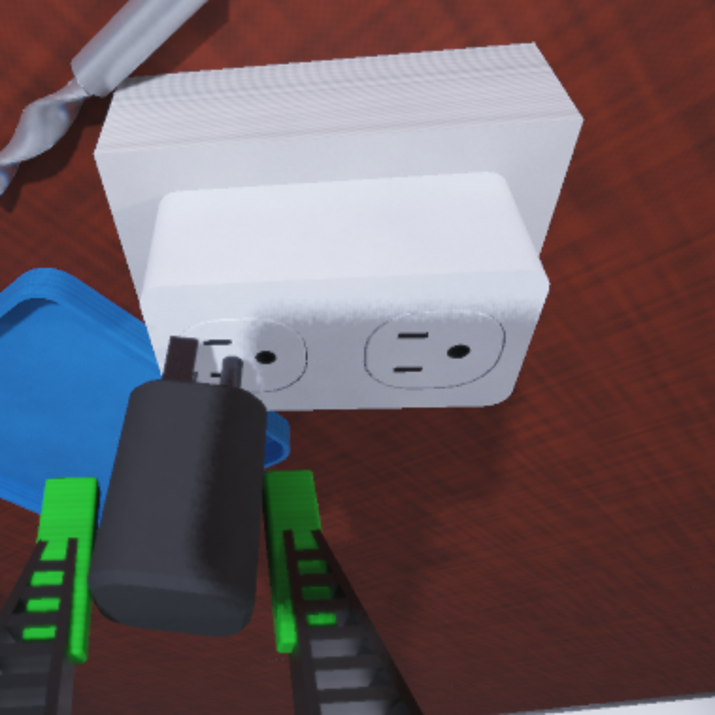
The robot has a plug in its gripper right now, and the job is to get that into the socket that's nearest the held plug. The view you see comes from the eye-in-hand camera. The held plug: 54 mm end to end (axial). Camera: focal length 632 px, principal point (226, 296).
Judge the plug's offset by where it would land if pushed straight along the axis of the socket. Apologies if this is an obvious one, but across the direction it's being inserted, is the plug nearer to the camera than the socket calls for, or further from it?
nearer
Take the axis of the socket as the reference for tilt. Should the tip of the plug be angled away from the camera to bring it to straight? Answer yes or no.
yes
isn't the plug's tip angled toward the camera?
yes
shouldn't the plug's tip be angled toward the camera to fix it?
no
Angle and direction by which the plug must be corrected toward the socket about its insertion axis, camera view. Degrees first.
9° counterclockwise
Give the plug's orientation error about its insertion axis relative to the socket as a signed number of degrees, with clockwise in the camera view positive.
9°
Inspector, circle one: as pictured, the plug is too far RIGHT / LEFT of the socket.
Left
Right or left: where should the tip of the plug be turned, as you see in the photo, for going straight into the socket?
left
